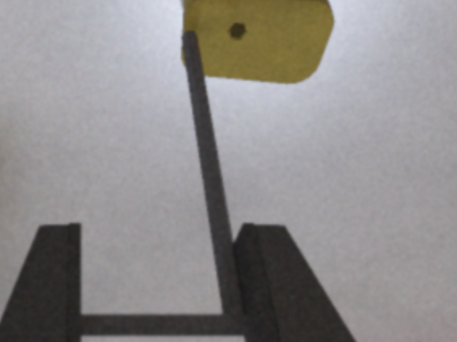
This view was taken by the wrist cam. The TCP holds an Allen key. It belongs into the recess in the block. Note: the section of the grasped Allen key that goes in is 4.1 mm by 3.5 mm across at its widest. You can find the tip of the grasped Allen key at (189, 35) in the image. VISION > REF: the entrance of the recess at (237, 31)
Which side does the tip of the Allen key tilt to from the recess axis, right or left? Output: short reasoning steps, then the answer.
Tip at (189, 35)
50 mm back along its center line: (216, 206)
If it were straight, that would be at (185, 173)
The difference has a component of 29.3 px right
At about 5.5 px/mm, that's 29.3 / 5.5 = 5.3 mm
Its rear end leans asin(5.3 / 50) = 6° that way, so its tip points left
Answer: Left

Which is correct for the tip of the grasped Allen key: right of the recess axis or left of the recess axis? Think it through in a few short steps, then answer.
Tip at (189, 35), recess at (237, 31)
Gap along the axis ≈ 2.3 mm
Pushed straight in, it lands at (189, 31)
Its miss has a component of 48.5 px left
Scale that way ≈ 4.26 px/mm
Offset = 48.5 / 4.26 = 11.4 mm
Answer: Left

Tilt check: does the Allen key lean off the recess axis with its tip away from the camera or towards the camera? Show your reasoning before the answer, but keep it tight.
Tip at (189, 35)
50 mm back along its center line: (216, 206)
If it were straight, that would be at (185, 173)
The difference has a component of 38.4 px away from the camera
At about 3.91 px/mm, that's 38.4 / 3.91 = 9.8 mm
Its rear end leans asin(9.8 / 50) = 11° that way, so its tip points towards the camera
Answer: Towards
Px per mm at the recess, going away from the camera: 3.9
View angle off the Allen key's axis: 39°
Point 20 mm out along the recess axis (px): (241, 76)
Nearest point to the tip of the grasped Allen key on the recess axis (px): (238, 35)
